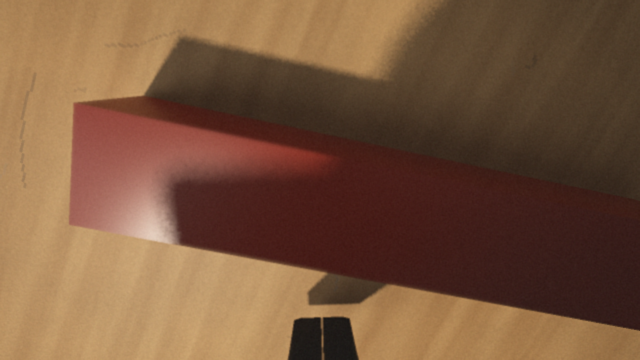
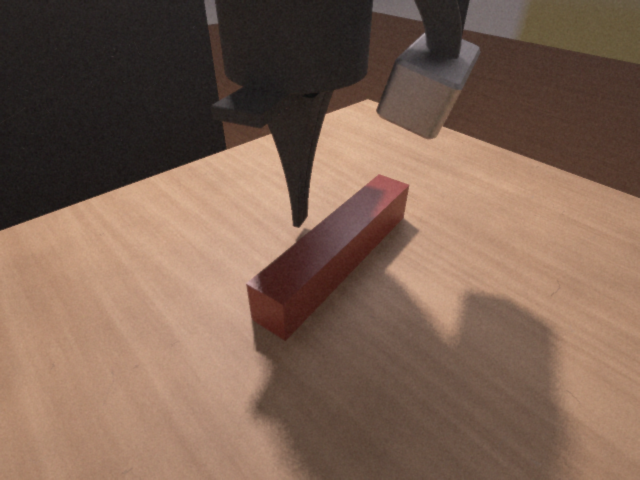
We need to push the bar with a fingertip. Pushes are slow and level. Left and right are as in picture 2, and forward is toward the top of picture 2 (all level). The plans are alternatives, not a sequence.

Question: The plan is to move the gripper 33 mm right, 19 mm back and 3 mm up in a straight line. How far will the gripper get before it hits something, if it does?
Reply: About 21 mm

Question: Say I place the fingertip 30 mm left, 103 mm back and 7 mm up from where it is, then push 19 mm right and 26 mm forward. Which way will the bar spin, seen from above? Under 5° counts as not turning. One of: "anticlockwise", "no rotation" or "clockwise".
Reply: no rotation

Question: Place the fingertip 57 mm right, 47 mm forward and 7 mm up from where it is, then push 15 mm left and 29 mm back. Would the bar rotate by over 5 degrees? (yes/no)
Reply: no

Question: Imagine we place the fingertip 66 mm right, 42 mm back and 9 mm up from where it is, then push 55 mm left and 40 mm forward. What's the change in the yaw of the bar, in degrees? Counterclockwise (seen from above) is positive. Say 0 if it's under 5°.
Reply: 34

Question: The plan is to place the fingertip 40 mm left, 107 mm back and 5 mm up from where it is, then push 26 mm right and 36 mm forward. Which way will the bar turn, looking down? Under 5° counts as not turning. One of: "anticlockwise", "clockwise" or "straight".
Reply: straight

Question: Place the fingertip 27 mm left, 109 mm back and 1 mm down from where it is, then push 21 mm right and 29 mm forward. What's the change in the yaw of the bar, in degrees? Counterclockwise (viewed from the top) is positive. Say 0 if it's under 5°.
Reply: 0

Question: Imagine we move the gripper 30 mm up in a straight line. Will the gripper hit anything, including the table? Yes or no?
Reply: No
